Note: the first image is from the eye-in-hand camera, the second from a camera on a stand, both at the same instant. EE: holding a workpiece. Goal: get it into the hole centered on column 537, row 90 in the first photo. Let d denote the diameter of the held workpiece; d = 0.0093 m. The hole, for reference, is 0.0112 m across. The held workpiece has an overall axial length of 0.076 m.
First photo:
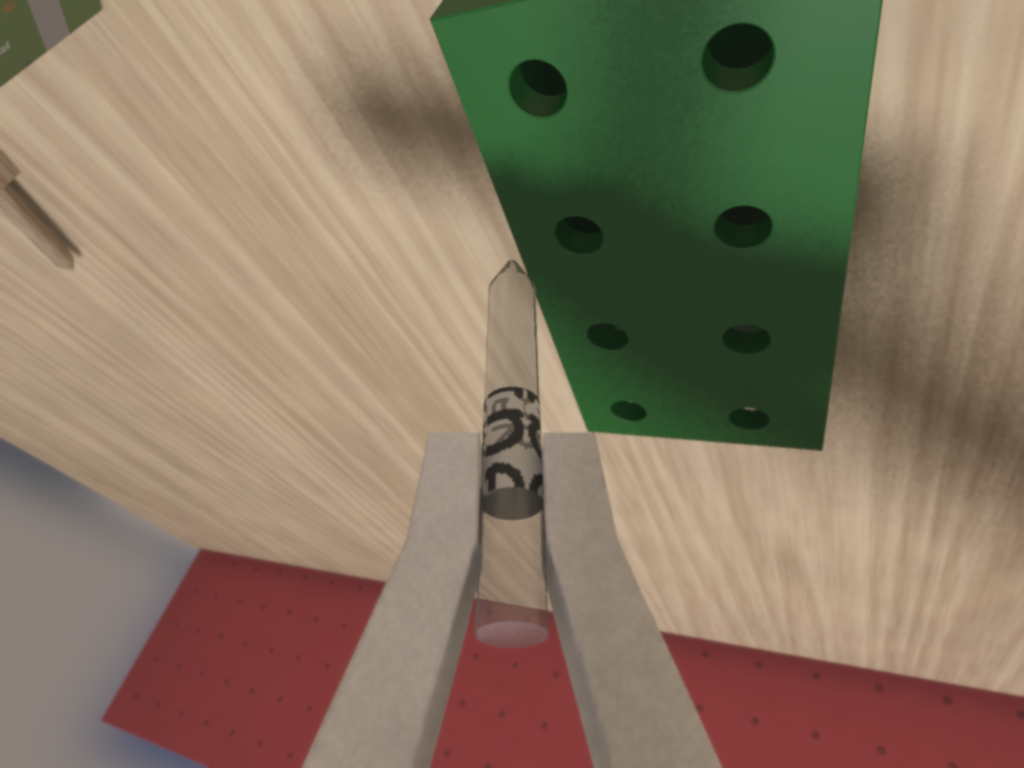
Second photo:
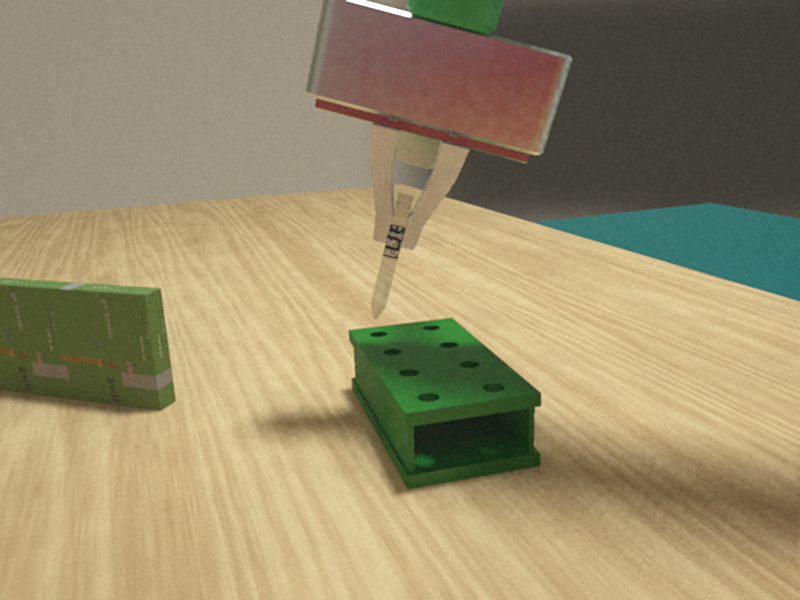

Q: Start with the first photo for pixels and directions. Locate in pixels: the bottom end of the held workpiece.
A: (511, 264)

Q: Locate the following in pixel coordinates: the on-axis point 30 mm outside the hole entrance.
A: (489, 191)

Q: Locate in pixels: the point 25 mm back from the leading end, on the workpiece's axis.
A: (511, 349)

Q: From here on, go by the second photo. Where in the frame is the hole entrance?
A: (378, 333)

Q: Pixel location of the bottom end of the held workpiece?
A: (374, 318)

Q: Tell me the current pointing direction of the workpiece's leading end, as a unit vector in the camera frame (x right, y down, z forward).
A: [-0.25, 0.96, 0.16]

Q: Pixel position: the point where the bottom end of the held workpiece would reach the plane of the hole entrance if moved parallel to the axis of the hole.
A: (376, 348)

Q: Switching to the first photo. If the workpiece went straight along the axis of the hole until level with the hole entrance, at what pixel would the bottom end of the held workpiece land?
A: (535, 204)

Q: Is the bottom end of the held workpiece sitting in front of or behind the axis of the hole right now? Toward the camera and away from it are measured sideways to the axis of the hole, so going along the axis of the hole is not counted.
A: Behind

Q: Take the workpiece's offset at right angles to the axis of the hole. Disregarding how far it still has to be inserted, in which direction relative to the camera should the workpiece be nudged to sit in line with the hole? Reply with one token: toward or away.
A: toward

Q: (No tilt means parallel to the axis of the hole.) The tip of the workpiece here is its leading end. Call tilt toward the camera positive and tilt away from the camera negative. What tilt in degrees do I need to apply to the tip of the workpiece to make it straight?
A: +13°

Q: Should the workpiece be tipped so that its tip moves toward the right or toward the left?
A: Its tip should move toward the right.

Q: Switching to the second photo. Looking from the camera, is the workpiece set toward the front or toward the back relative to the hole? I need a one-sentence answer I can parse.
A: It is set toward the front.

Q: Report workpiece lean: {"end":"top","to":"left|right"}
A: {"end":"top","to":"right"}

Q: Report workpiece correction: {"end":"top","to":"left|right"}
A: {"end":"top","to":"left"}
